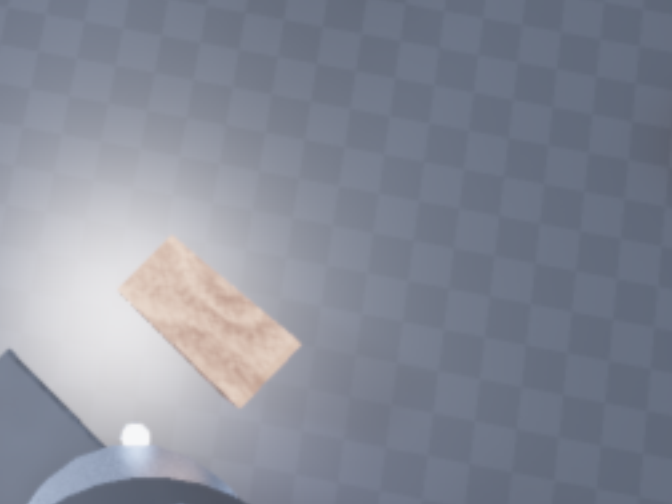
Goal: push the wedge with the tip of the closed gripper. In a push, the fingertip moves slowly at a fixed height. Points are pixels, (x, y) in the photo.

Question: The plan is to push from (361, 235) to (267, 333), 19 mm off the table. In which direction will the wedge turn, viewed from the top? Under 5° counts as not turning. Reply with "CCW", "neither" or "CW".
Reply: CW
